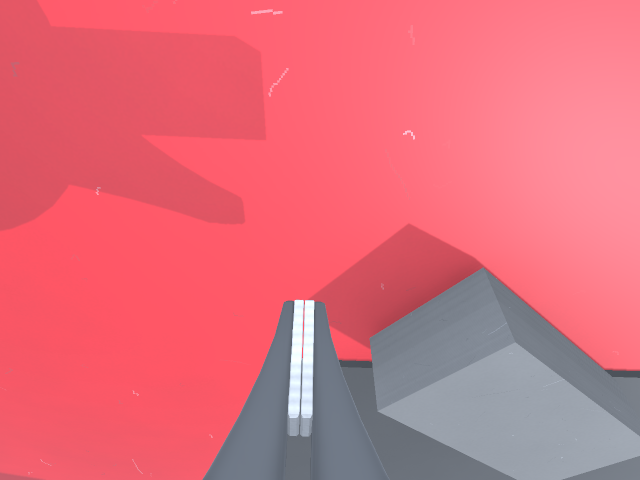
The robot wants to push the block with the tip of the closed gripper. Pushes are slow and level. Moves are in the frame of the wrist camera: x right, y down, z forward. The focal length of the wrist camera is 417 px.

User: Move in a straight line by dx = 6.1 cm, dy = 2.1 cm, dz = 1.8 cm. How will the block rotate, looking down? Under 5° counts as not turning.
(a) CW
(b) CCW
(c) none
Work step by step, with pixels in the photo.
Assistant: The push goes from [304, 310] to [527, 374].
In the photo, it goes mostly right.
The center of mass is at [512, 393]. Projected to the push's height, it's at [521, 417].
The push's line passes above the center of mass.
Pushing right, above the center of mass, turns it clockwise.
Answer: a

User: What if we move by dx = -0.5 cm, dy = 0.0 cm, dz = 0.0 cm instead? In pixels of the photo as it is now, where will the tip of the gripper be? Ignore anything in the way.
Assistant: [283, 310]
